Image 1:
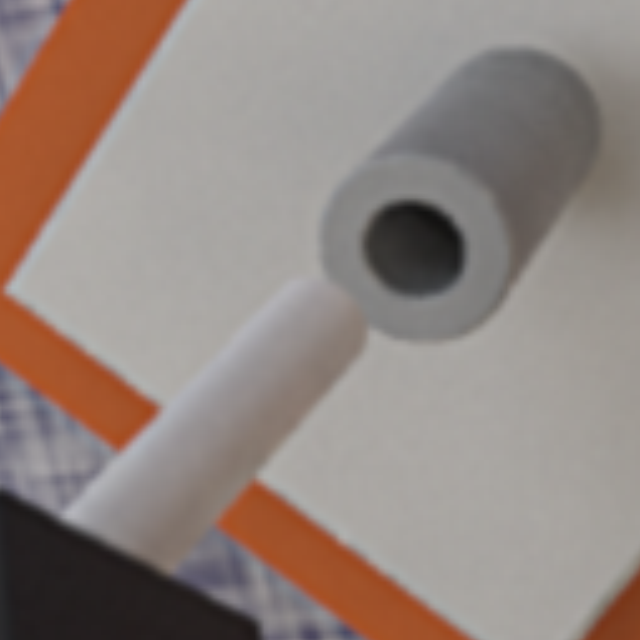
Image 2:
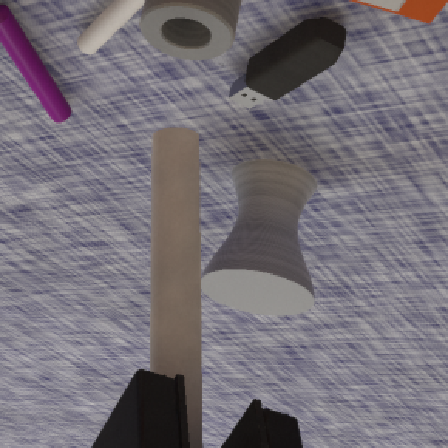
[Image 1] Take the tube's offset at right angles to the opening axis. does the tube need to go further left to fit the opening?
no
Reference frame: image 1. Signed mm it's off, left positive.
2.7 mm
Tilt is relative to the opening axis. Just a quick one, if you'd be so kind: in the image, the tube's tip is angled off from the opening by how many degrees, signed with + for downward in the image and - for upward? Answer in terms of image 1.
-9°
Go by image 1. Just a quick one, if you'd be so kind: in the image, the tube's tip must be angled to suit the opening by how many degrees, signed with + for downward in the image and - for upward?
+9°
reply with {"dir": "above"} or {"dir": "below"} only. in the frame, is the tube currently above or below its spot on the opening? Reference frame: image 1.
{"dir": "below"}
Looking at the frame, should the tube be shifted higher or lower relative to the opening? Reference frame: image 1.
Higher
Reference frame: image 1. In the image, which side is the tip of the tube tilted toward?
Right
